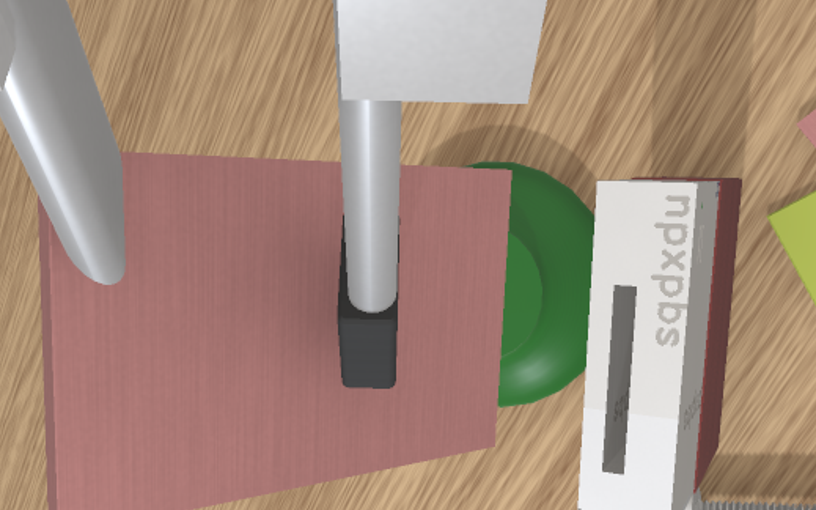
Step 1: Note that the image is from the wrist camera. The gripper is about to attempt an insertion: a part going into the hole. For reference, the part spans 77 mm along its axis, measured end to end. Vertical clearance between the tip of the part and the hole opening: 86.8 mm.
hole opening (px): (619, 381)
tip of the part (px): (496, 310)
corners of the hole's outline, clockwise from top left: (613, 284), (637, 286), (624, 475), (601, 471)
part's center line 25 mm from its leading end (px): (382, 320)
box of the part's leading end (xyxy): [480, 169, 512, 446]
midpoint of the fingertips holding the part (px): (260, 332)
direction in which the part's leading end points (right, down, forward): [0.78, -0.09, 0.62]
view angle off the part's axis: 45°
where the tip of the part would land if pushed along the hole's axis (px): (611, 266)
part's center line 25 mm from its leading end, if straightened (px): (439, 332)
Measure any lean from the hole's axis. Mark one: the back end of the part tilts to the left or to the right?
left
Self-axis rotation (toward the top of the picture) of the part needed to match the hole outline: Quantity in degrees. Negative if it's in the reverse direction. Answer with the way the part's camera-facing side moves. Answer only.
1
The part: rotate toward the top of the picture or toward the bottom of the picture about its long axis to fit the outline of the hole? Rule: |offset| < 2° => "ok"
ok
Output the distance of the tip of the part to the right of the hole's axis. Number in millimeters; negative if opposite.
-3.4
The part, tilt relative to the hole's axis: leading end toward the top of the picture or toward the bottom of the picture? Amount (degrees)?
2° down
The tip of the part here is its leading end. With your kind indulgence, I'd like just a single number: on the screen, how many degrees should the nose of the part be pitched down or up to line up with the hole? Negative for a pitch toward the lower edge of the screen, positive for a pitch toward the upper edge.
+2°
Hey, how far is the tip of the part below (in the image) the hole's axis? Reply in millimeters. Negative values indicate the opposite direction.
-29.6
